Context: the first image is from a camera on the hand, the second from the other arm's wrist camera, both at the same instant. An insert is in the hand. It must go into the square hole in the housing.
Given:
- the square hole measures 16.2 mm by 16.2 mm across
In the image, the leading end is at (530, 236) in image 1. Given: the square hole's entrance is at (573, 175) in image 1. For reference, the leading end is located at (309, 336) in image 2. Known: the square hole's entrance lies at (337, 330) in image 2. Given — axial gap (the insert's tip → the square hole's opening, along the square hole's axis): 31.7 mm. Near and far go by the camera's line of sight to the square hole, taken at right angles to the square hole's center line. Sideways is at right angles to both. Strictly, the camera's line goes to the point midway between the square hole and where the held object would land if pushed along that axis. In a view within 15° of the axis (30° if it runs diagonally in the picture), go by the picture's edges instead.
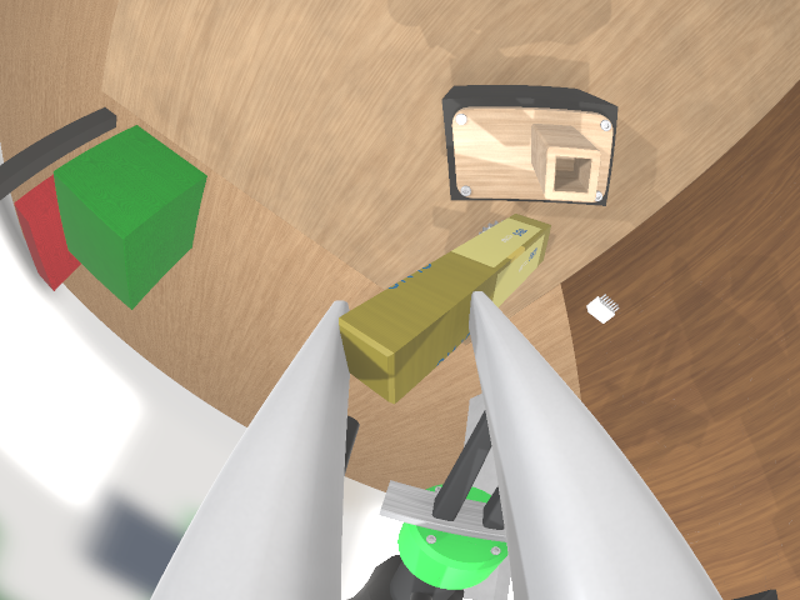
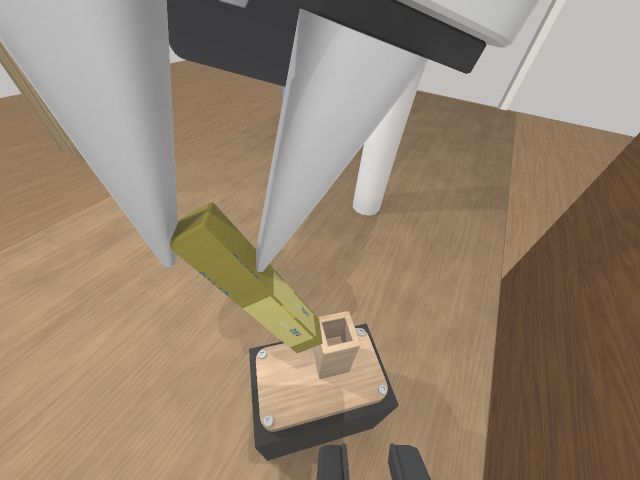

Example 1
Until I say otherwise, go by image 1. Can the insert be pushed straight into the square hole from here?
No. Tilt the insert's tail end 20° right and 23° away from the camera, pivoting on its leading end. Twist it 5° counterclockwise, as seen from its tail end. Move the insert 25.9 mm right and 1.9 mm towards the camera. Then push it straight in.
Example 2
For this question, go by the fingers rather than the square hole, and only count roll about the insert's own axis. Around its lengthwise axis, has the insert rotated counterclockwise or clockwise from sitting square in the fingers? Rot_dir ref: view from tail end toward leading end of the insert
Clockwise
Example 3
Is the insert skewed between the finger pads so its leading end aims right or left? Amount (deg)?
42° right
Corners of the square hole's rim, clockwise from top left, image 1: (556, 156), (592, 159), (588, 193), (554, 191)
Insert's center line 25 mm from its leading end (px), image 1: (502, 259)
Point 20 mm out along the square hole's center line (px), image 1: (585, 194)
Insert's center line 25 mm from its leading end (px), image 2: (283, 311)
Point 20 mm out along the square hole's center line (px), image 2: (340, 315)
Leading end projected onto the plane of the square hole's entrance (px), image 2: (307, 359)
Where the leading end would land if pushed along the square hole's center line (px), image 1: (522, 200)
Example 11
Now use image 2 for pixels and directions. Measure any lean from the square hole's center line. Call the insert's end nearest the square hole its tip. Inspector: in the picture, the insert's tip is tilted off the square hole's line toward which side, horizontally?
Right
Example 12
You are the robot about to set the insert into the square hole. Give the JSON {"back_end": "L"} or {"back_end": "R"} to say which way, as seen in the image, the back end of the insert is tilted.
{"back_end": "L"}
